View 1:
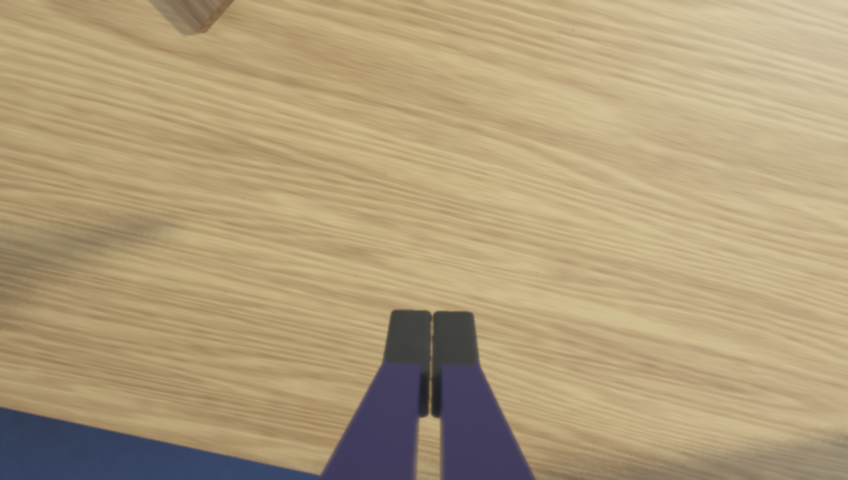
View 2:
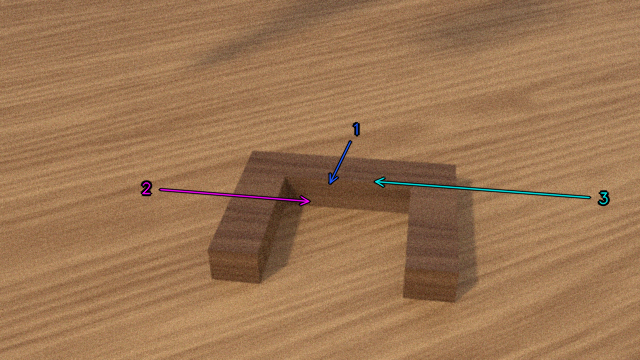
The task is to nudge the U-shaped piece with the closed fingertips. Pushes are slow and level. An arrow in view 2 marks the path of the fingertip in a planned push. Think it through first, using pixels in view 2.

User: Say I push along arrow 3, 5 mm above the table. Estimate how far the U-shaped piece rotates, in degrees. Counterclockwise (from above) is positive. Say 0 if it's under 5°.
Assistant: Center of mass: (344, 207)
Path: (589, 197) to (375, 181)
Looking along the push, its line passes 17 mm right of the center of mass.
Pushing on the right turns it counterclockwise.
Answer: 20
